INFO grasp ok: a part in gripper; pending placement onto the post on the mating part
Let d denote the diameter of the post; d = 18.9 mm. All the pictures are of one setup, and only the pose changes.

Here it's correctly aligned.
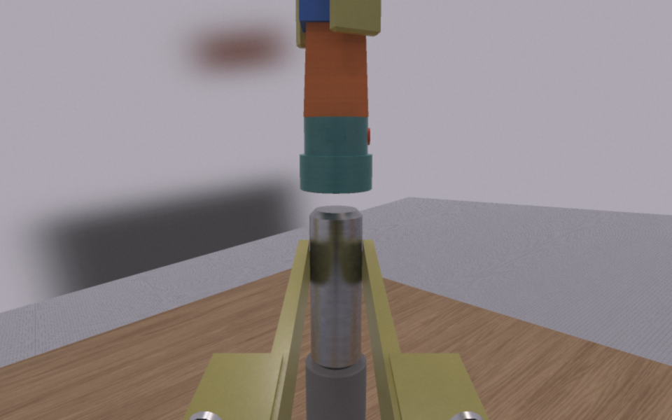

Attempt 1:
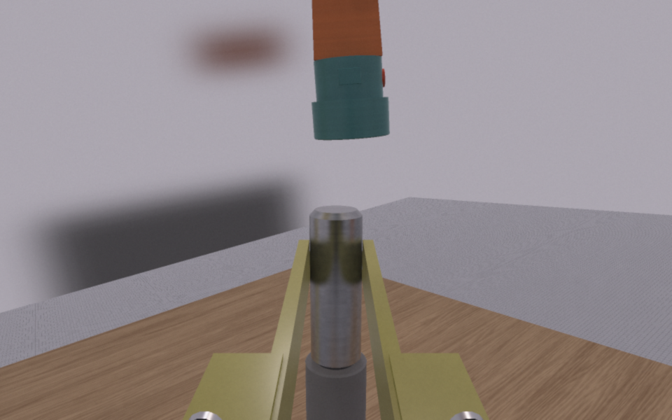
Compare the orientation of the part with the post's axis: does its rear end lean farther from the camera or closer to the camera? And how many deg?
3° closer
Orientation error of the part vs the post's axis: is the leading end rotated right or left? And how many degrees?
4° right
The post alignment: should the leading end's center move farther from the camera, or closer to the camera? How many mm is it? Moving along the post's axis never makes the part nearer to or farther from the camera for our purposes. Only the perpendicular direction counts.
3.2 mm farther
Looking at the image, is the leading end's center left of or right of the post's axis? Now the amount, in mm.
5.4 mm right
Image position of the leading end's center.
(351, 136)
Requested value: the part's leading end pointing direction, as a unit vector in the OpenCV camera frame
[0.07, 0.97, 0.24]

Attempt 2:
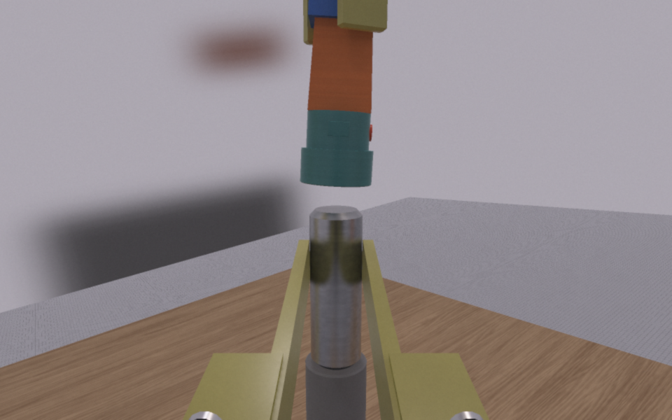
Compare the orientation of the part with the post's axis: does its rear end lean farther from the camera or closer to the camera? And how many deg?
1° farther
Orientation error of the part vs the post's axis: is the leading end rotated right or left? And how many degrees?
3° left
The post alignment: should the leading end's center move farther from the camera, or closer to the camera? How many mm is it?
1.7 mm closer
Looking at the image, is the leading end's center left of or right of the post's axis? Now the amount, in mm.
0.1 mm left
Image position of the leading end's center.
(335, 183)
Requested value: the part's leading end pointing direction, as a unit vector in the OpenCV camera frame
[-0.05, 0.99, 0.16]

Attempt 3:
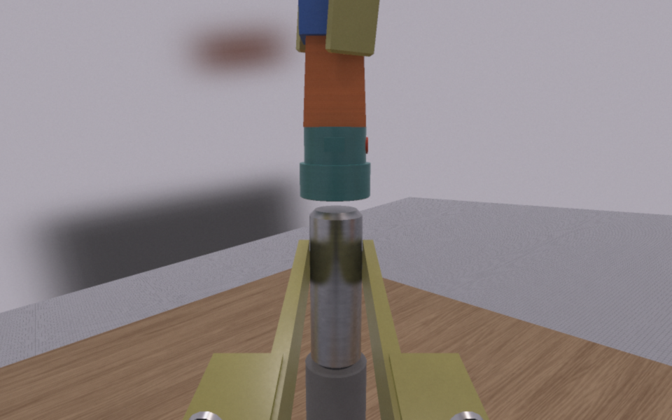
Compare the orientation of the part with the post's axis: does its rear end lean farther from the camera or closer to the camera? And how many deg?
0°
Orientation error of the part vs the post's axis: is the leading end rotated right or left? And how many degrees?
0°
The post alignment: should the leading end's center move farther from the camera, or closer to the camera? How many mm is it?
3.6 mm closer
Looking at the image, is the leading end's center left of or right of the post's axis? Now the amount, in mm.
0.3 mm left
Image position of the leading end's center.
(335, 196)
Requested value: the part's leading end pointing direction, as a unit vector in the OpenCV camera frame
[0.00, 0.98, 0.18]

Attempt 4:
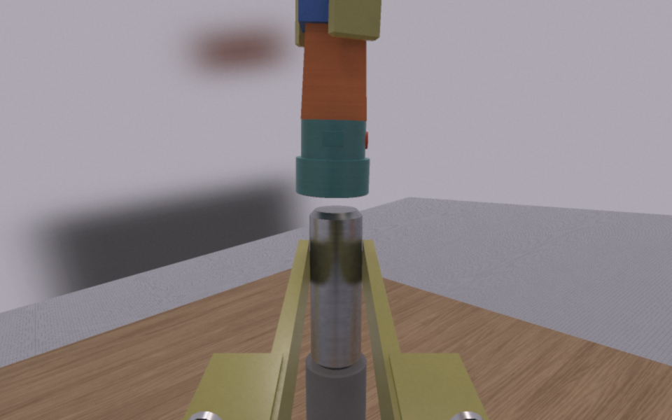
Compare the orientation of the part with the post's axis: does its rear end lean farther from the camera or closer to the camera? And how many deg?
1° closer
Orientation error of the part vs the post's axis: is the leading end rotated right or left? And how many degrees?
1° left
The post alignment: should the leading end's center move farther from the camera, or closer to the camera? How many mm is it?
2.1 mm farther
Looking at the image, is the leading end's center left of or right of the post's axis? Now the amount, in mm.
1.3 mm left
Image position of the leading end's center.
(332, 192)
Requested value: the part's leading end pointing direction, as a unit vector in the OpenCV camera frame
[-0.02, 0.98, 0.19]

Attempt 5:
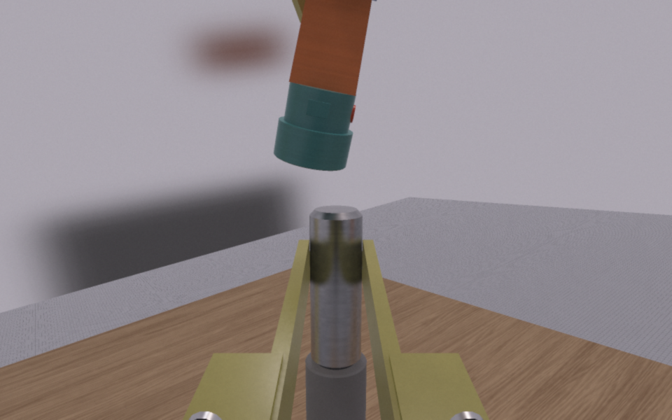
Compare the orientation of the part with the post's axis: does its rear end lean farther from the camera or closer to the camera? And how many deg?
10° closer
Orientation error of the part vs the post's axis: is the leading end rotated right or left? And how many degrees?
11° left
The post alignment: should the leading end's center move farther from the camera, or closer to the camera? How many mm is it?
0.4 mm farther
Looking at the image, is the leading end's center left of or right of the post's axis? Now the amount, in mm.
9.0 mm left
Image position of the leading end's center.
(309, 159)
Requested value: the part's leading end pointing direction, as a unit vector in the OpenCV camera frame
[-0.20, 0.92, 0.34]

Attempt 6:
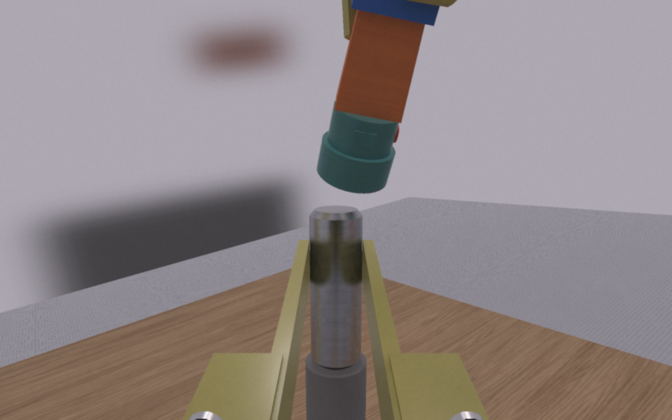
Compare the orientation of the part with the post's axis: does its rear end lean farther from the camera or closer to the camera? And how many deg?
23° closer
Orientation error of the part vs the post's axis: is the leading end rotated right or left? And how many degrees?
11° left
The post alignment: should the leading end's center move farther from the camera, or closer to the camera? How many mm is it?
2.3 mm closer
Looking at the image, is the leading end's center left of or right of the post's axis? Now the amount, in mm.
5.5 mm right
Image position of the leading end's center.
(351, 174)
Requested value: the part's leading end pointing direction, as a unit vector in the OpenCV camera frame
[-0.19, 0.82, 0.55]

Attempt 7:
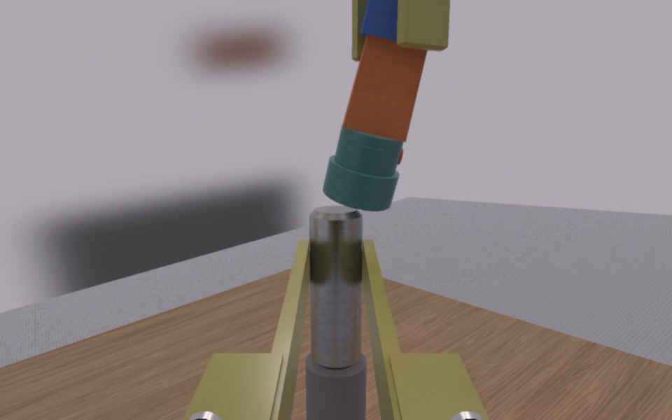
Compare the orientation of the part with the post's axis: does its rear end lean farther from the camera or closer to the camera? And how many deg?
10° closer
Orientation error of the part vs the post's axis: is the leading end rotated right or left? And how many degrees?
13° left
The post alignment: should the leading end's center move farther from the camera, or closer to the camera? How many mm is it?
4.2 mm closer
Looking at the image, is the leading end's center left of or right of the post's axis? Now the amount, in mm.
7.3 mm right
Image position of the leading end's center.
(356, 197)
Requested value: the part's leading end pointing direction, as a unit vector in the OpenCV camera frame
[-0.22, 0.91, 0.35]
